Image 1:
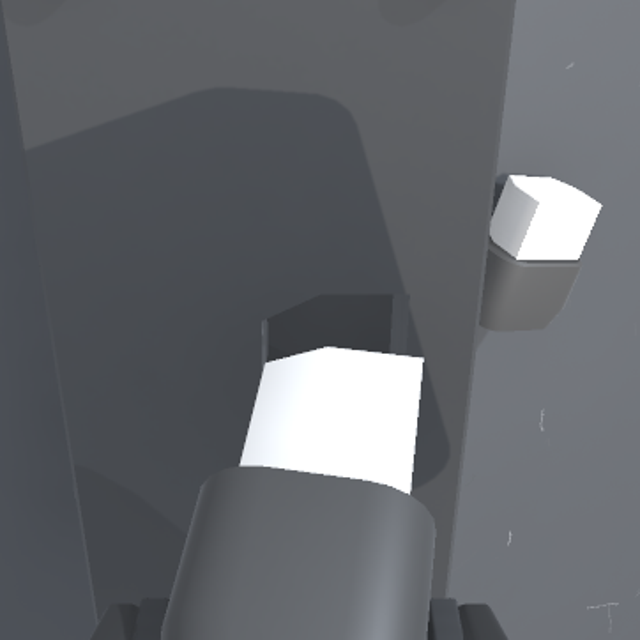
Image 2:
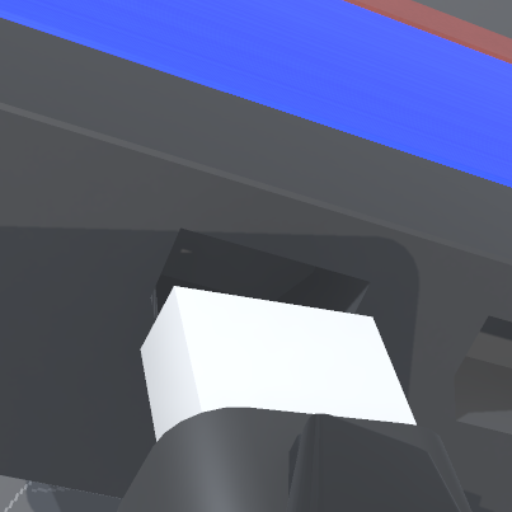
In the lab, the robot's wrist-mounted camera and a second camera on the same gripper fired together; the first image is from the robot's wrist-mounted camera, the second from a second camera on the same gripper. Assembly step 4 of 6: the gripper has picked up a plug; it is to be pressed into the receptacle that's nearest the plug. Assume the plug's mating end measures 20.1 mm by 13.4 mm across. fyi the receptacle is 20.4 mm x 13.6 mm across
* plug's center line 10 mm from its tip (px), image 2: (271, 439)
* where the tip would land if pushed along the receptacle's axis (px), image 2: (237, 303)
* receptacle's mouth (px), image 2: (252, 311)
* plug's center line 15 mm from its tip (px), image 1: (315, 572)
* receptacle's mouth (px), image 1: (333, 379)
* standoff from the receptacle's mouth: 7.7 mm
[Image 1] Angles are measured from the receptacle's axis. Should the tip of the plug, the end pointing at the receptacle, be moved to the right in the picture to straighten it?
No
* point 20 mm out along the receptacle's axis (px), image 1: (340, 544)
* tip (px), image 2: (247, 350)
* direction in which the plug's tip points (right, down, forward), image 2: [-0.25, -0.61, 0.75]
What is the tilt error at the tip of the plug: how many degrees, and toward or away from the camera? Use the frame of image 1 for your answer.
9.1° toward the camera
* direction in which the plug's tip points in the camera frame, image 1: [0.17, -0.66, 0.73]
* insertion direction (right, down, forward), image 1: [0.00, -0.53, 0.85]
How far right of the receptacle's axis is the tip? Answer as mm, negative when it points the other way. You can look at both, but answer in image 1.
0.6
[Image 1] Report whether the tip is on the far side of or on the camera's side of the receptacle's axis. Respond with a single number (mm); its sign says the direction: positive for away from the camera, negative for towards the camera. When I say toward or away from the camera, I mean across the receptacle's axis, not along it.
-1.8
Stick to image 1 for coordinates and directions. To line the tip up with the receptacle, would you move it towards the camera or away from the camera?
away
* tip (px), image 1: (341, 421)
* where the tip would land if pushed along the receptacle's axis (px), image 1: (339, 365)
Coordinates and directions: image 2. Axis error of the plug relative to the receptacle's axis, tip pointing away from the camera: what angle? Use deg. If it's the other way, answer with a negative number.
-13.3
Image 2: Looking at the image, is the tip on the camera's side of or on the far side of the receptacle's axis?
camera's side
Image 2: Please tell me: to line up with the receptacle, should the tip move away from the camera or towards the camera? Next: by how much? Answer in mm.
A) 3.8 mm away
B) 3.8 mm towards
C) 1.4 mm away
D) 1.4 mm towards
C
